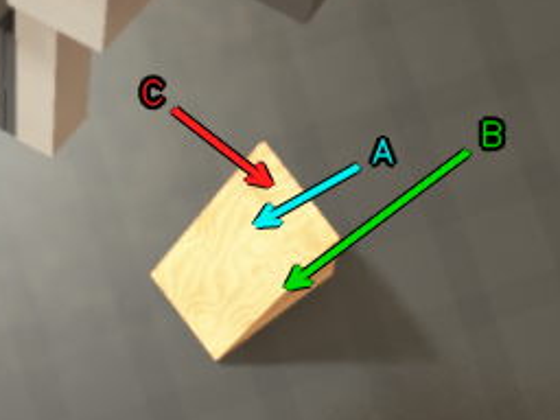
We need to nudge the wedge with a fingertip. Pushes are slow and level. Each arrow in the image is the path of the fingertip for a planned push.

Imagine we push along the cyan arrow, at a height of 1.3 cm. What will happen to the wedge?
It slides, and turns counterclockwise by about 25° (seen from above).
